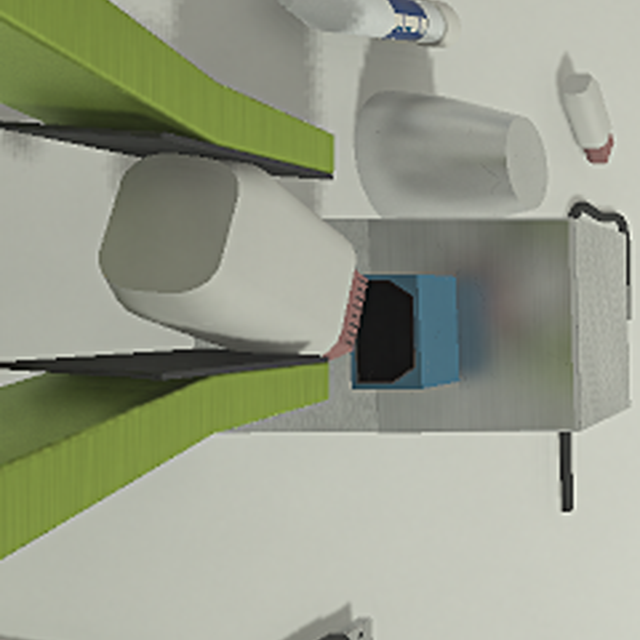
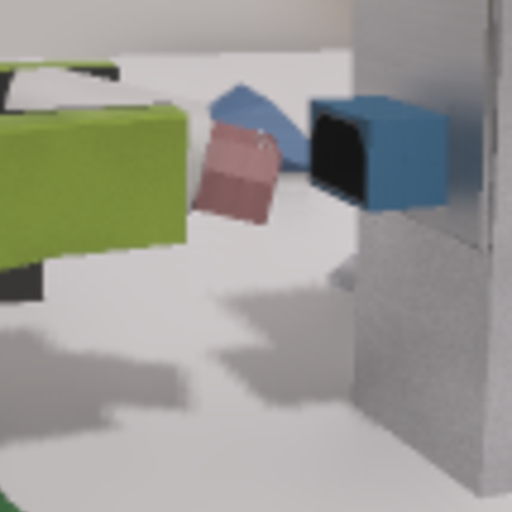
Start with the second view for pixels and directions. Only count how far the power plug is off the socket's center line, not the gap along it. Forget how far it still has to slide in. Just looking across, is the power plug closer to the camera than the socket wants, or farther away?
farther away
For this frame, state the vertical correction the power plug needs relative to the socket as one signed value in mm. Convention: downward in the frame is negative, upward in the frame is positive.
+3.2 mm
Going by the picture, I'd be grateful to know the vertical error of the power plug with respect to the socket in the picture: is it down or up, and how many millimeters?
Down, 3.2 mm
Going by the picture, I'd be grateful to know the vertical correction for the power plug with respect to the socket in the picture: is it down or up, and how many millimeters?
Up, 3.2 mm
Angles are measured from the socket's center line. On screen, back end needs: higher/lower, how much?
Lower, 17°
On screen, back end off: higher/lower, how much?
Higher, 17°
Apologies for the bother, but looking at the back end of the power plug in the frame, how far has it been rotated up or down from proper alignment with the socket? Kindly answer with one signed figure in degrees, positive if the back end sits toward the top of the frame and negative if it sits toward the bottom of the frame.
+17°
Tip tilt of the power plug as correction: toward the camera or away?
As correction, the tip should be tilted 14° away from the camera.
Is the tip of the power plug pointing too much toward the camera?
Yes
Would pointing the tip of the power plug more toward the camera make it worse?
Yes
